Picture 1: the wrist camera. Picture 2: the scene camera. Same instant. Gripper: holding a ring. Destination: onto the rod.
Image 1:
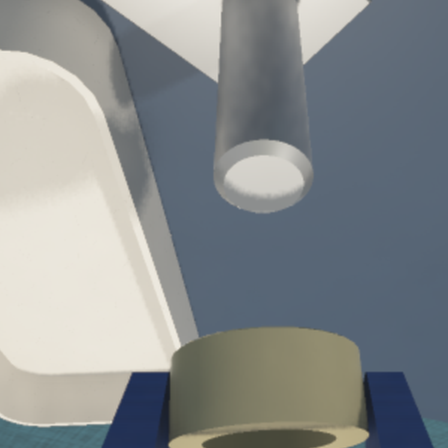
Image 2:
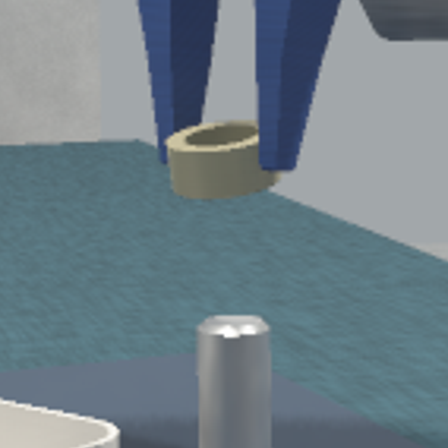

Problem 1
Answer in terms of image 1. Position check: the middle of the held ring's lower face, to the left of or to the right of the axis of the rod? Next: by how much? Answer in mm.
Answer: left, 0.4 mm
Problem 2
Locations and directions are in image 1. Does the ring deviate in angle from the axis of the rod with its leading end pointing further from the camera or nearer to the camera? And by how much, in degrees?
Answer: nearer, 11°
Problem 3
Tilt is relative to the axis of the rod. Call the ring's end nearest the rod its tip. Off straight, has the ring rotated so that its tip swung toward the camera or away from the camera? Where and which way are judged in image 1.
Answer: Toward the camera
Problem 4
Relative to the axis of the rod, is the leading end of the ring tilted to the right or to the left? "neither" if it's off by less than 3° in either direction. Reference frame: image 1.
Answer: neither
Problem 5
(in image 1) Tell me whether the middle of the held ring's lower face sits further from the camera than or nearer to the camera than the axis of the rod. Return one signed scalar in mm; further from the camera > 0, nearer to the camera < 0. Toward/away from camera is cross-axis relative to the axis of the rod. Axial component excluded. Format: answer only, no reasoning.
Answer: 1.0
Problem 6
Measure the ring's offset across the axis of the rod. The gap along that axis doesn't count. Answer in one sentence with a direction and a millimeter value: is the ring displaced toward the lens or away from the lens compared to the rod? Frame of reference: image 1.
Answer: It is displaced 1.0 mm away from the lens.
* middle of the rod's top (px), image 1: [263, 185]
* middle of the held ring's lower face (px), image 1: [265, 358]
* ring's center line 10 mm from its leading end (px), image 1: [268, 421]
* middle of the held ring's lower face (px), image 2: [227, 182]
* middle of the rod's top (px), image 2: [233, 320]
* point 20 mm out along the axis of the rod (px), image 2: [232, 246]
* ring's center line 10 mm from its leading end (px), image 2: [222, 146]
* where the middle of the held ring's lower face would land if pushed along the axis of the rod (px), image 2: [229, 320]
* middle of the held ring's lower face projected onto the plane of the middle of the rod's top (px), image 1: [261, 189]
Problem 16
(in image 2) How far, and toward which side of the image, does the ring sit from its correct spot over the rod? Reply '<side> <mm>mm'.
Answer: left 0.9mm
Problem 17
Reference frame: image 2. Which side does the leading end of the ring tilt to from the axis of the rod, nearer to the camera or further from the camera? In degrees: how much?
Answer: further, 10°
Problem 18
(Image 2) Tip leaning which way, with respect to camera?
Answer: Away from the camera.
